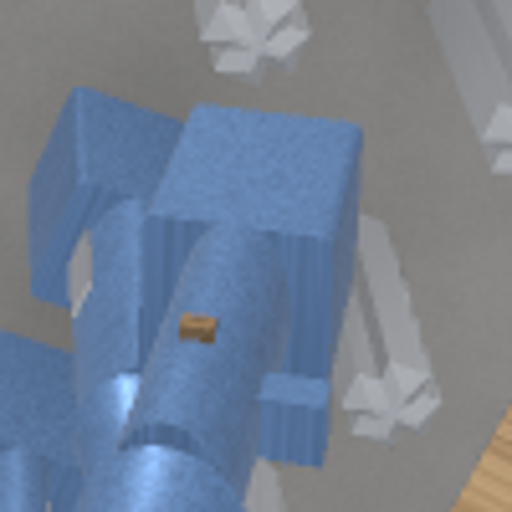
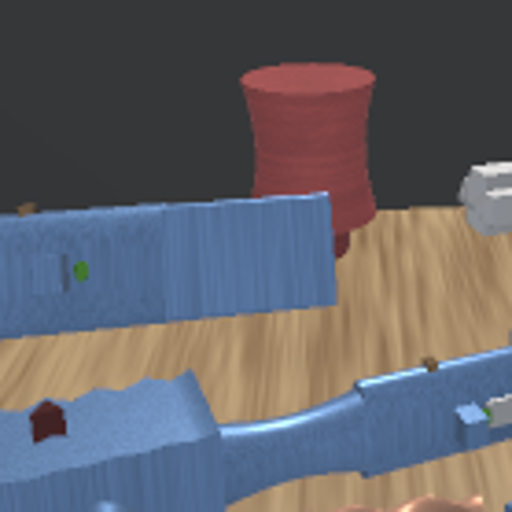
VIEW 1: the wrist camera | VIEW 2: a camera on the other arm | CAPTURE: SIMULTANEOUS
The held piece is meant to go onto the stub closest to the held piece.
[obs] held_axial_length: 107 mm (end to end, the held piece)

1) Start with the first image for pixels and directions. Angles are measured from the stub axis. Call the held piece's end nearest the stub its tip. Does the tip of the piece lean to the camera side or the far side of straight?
It leans to the far side, by 7°.

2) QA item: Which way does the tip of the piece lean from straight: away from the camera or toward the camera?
The tip leans 7° away from the camera.

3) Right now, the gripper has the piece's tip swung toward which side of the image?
Right

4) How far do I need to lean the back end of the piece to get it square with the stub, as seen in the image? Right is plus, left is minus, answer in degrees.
14°

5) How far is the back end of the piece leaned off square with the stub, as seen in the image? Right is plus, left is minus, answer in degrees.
-14°

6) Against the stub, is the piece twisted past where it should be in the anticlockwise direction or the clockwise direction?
anticlockwise

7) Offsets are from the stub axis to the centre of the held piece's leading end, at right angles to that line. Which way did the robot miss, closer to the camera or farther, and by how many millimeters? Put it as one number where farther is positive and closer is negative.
+3 mm

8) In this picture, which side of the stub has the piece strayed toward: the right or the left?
It has strayed toward the left.

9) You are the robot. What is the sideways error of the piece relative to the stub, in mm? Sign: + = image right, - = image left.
-2 mm

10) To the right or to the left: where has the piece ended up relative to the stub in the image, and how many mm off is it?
To the left, 2 mm
